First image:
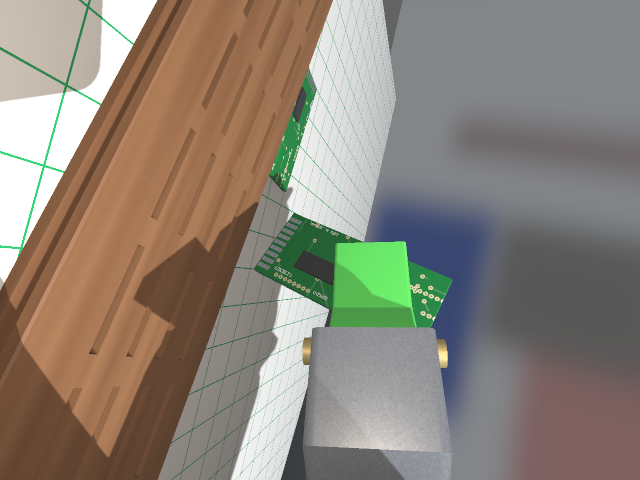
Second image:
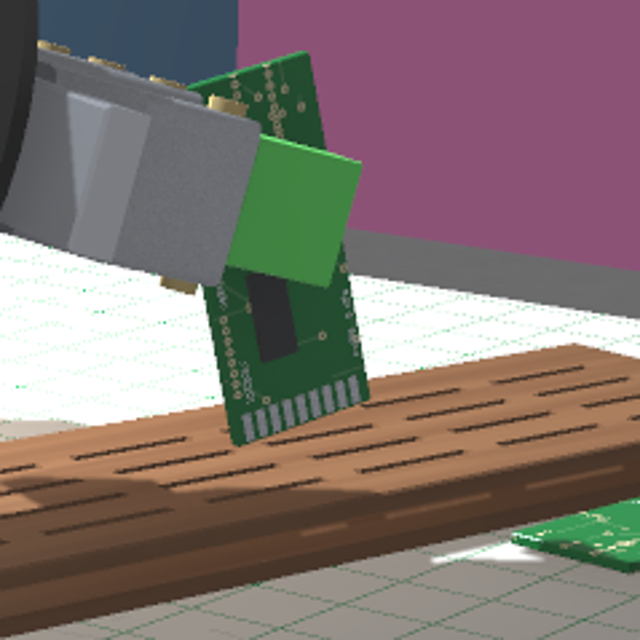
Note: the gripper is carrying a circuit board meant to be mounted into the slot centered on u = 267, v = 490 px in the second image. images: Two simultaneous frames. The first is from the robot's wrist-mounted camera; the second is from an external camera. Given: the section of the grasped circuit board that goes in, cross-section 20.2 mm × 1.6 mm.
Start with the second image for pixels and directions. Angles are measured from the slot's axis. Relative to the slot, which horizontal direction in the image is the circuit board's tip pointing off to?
Right

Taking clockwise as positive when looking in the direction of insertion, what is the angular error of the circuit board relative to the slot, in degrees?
11°

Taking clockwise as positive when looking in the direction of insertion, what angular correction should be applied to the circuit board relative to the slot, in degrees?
-11°
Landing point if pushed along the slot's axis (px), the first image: (242, 233)
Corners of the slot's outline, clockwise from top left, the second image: (201, 500), (320, 477), (330, 480), (211, 503)
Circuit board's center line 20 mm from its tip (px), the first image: (336, 269)
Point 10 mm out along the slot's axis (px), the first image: (265, 231)
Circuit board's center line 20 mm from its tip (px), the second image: (275, 276)
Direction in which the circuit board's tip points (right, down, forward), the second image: [0.17, 0.93, 0.31]

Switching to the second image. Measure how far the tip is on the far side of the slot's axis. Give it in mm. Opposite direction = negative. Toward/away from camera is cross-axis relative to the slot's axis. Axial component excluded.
-5

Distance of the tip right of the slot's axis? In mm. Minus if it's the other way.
+4

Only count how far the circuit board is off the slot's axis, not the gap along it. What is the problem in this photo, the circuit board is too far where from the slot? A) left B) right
B
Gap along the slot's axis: 10 mm
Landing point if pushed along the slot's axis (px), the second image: (300, 500)
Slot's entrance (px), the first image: (232, 224)
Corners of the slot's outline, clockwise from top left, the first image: (244, 189), (247, 192), (221, 260), (217, 258)
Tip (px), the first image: (274, 241)
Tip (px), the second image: (302, 422)

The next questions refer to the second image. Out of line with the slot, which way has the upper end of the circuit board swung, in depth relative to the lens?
Toward the lens
